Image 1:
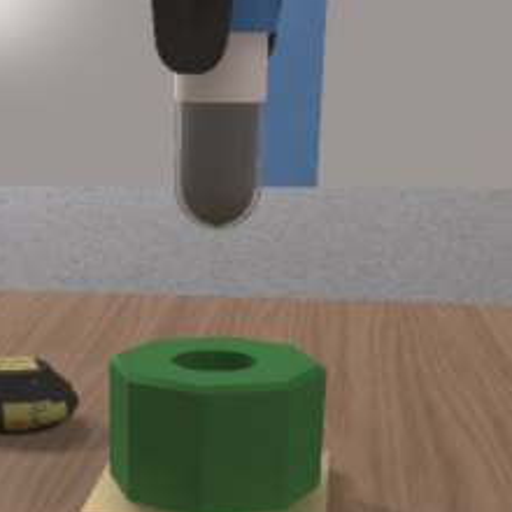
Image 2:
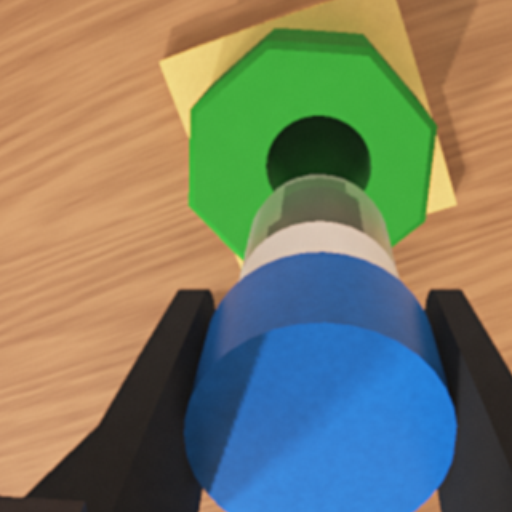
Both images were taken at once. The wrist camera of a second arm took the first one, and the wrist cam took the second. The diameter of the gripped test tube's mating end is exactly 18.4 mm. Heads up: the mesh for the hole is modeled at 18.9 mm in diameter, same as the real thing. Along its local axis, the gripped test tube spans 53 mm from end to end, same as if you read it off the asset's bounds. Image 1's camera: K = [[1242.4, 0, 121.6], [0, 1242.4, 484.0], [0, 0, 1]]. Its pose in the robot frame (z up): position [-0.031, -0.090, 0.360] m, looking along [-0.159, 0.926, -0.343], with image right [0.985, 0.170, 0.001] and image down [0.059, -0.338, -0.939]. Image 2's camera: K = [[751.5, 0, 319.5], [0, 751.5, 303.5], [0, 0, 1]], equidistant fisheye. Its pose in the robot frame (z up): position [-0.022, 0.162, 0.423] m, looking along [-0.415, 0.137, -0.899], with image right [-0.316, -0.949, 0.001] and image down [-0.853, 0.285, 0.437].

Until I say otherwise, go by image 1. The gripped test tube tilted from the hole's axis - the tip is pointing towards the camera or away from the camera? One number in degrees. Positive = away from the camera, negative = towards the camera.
0
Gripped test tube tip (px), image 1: (216, 228)
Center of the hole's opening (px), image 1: (214, 360)
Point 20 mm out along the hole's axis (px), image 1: (216, 268)
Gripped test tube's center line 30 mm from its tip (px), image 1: (220, 78)
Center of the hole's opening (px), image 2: (318, 166)
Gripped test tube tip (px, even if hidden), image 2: (318, 221)
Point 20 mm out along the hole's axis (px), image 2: (318, 201)
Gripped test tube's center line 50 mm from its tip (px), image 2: (320, 424)
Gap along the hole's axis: 28.5 mm
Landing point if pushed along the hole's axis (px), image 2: (318, 168)
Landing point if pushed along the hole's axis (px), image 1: (213, 360)
